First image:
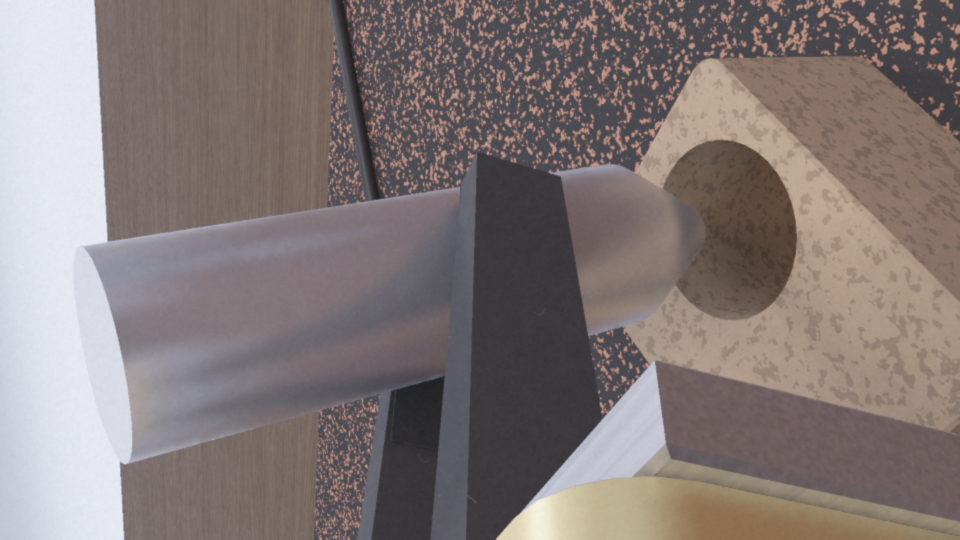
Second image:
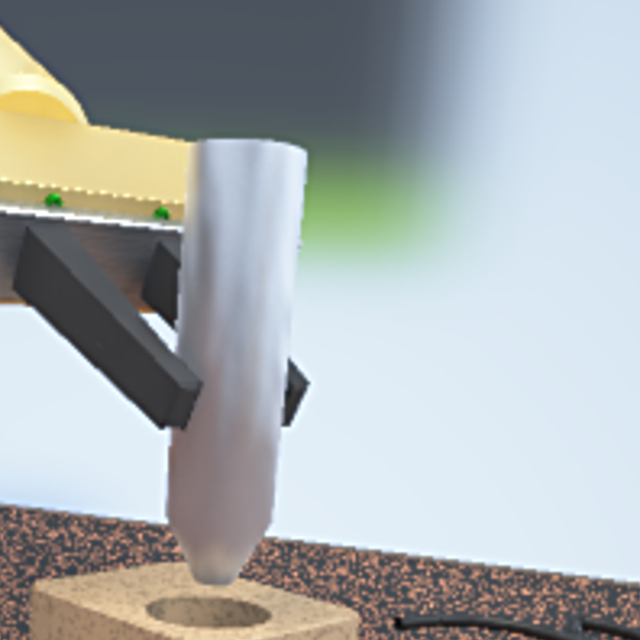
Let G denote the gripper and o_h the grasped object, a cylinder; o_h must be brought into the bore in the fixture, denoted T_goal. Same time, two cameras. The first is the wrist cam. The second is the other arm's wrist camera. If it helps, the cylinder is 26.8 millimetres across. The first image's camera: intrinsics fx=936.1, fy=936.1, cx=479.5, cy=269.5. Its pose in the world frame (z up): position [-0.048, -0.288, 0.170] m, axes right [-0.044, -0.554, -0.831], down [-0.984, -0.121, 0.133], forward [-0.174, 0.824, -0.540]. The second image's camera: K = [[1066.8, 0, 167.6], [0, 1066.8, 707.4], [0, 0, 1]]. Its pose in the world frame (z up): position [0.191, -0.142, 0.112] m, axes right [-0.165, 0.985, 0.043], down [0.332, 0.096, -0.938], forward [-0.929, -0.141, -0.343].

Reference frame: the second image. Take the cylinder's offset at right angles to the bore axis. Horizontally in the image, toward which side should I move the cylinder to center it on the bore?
The left.
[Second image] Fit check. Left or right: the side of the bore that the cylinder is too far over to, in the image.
Right
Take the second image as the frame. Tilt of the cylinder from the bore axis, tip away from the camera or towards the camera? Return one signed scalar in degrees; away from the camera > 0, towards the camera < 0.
-2.6
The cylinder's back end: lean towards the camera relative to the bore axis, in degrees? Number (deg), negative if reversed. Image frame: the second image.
-2.6
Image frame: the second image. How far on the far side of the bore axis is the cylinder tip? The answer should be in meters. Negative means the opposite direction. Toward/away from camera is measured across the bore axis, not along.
-0.001
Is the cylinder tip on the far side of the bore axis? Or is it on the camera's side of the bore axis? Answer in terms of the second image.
Camera's side
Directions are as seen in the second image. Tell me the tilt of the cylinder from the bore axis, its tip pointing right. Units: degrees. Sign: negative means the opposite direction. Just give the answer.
-1.2
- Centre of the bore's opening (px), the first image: [721, 230]
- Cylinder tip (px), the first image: [685, 229]
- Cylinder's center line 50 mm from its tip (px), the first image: [440, 282]
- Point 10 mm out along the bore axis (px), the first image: [681, 237]
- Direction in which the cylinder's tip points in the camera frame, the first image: [0.84, -0.18, 0.52]
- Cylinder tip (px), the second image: [213, 582]
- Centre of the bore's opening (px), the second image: [208, 611]
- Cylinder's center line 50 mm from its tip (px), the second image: [229, 374]
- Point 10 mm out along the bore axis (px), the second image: [210, 573]
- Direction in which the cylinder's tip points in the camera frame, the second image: [-0.07, 0.95, 0.30]
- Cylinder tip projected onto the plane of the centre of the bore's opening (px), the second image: [211, 612]
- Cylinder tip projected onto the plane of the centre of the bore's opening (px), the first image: [716, 224]
